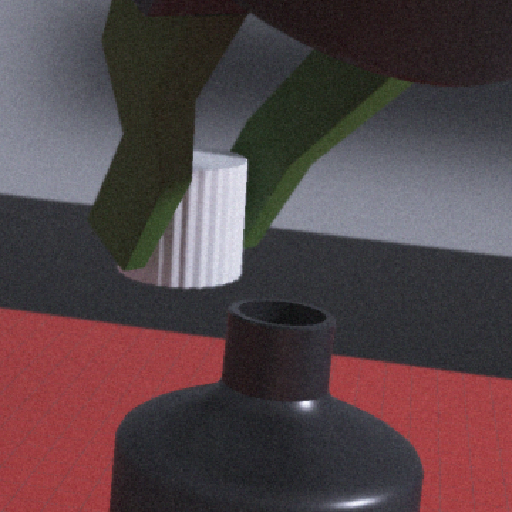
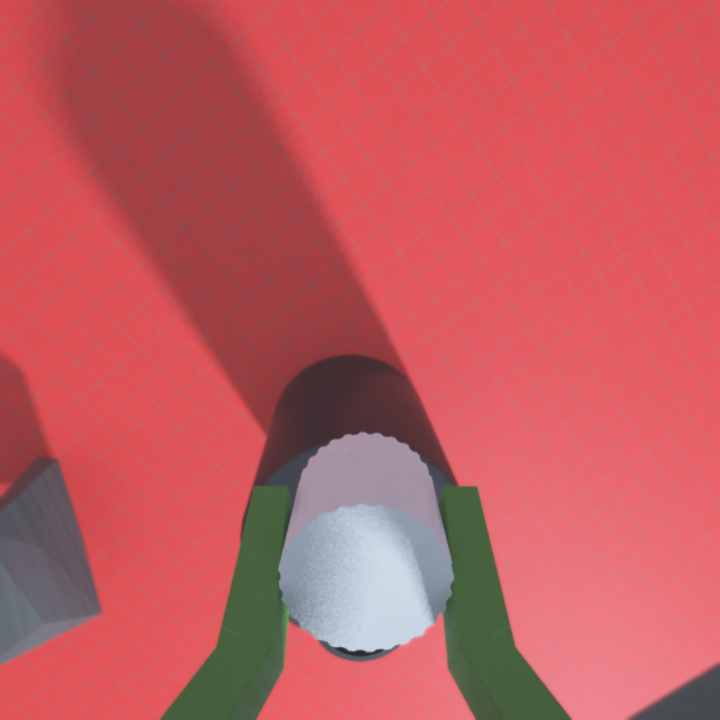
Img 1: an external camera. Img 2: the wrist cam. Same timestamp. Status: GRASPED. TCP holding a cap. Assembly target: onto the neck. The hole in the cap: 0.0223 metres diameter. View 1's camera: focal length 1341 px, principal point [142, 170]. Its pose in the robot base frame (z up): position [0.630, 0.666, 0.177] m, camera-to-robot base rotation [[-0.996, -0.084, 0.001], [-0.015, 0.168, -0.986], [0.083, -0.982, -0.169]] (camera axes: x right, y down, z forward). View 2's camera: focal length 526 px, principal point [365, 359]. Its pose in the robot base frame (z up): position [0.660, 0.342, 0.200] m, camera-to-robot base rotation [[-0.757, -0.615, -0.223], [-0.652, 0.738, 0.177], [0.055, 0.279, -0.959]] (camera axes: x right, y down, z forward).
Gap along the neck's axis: 0.9 mm
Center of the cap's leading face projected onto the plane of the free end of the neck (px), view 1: [178, 273]
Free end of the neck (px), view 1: [282, 312]
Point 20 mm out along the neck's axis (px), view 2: [367, 707]
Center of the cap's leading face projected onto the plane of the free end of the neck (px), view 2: [365, 492]
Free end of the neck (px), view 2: [362, 623]
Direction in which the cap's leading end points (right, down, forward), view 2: [0.00, -0.28, 0.96]
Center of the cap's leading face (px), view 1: [179, 269]
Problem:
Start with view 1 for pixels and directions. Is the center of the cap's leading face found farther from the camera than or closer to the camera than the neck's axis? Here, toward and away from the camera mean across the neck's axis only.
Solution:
Farther
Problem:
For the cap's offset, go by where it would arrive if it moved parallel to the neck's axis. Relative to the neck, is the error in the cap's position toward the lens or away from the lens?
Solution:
Away from the lens
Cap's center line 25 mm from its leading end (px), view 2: [365, 580]
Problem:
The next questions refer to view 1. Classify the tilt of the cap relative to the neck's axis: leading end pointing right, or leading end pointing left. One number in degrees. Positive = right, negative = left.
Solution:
2.1
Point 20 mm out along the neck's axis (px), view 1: [292, 215]
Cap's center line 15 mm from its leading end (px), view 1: [182, 203]
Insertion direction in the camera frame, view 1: [-0.08, 0.98, 0.17]
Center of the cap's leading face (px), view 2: [365, 494]
